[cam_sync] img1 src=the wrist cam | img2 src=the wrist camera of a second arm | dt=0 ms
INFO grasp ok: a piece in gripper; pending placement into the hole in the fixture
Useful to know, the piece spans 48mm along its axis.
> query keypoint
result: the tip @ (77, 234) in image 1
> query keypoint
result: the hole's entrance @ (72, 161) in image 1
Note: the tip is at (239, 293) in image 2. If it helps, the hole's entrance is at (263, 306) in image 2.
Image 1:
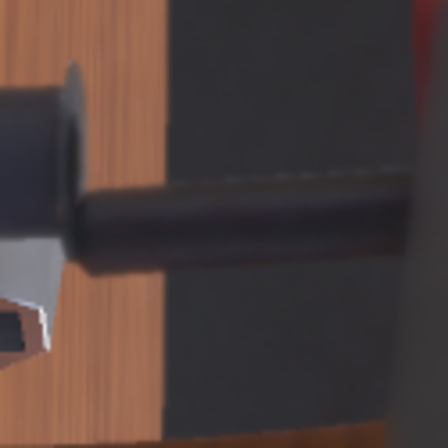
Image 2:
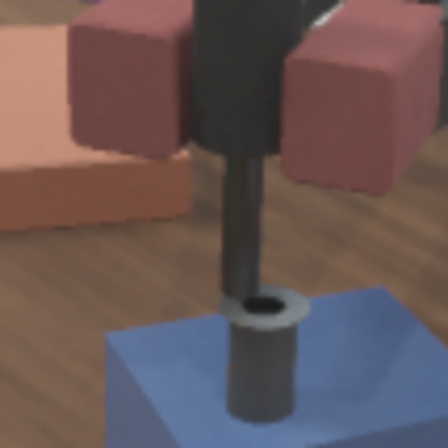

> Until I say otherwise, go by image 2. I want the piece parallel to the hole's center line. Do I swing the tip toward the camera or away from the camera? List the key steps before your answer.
If it were straight, the piece would be seen about 63° from end-on
It's seen about 60° from end-on
Its back end leans 63 - 60 = 3° toward the camera, so its tip points away from the camera
Answer: Toward

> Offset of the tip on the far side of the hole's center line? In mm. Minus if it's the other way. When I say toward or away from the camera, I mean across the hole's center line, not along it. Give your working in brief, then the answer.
Image 2: tip at (239, 293), hole at (263, 306)
Image 1: tip at (77, 234), hole at (72, 161)
Let g be the gap along the axis, d the offset away from image 2's camera, and s the offset to the right in image 2
s ≈ -2.5 mm
In image 2 it looks 1.3 mm out along the axis: 0.88 g + 0.47 d = 1.3
In image 1 it looks 3.4 mm across the axis (down is positive): 0.75 d - 0.66 s = 3.4
Solving: g = 0.2 mm, d = 2.3 mm
Answer: +2.3
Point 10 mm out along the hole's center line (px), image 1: (284, 155)
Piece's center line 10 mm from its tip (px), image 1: (290, 219)
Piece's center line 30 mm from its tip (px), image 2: (248, 22)
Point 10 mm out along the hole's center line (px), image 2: (267, 217)
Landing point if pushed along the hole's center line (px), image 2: (239, 295)
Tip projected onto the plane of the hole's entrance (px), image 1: (72, 234)

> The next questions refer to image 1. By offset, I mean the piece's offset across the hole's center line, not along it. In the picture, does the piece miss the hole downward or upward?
It misses downward in the picture.
